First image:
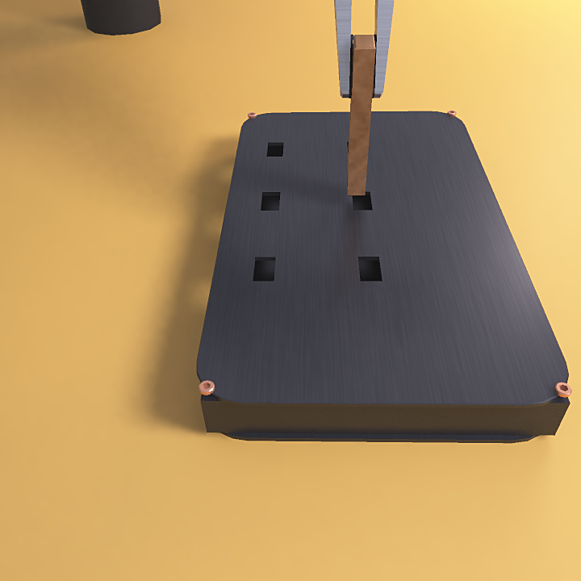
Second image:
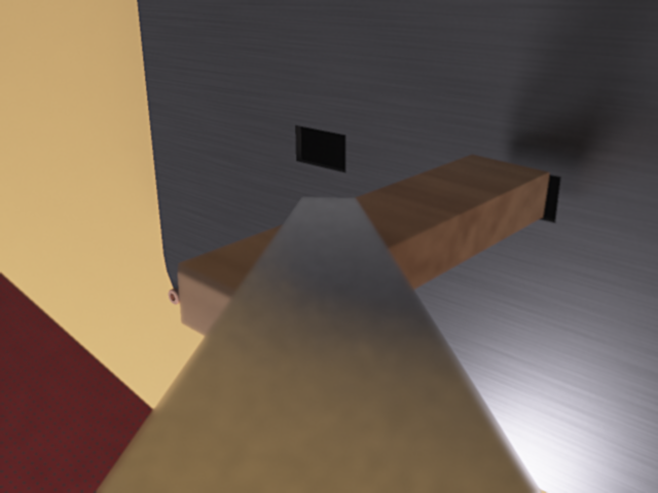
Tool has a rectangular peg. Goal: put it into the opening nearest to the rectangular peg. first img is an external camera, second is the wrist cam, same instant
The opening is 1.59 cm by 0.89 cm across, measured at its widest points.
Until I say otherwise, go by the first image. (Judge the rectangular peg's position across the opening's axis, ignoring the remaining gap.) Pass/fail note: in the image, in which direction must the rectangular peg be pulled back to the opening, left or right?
Right

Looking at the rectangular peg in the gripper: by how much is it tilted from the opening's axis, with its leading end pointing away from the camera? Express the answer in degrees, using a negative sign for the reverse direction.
0

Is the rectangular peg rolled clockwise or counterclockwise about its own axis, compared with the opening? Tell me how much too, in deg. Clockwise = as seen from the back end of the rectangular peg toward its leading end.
2° clockwise

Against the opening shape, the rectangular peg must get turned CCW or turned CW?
CCW

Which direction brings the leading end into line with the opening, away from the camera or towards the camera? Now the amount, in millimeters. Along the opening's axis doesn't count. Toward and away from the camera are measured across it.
0.8 mm towards

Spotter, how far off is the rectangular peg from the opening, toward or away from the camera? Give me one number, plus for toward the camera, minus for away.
-0.8 mm
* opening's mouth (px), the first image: (361, 200)
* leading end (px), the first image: (355, 187)
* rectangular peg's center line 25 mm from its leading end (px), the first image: (358, 139)
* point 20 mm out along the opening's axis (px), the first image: (364, 163)
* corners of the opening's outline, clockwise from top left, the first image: (351, 191), (370, 191), (372, 210), (353, 210)
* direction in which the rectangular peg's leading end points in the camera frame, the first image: [0.02, 0.74, 0.67]
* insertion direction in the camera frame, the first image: [0.02, 0.74, 0.67]
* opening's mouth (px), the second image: (518, 191)
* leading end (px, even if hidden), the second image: (508, 184)
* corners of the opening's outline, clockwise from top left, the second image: (483, 161), (561, 176), (555, 223), (479, 205)
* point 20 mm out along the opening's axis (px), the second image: (461, 219)
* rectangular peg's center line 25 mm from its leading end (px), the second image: (429, 220)
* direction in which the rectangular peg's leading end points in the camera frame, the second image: [0.67, -0.29, 0.69]
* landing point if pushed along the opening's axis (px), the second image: (525, 176)
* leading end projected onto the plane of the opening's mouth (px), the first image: (355, 199)
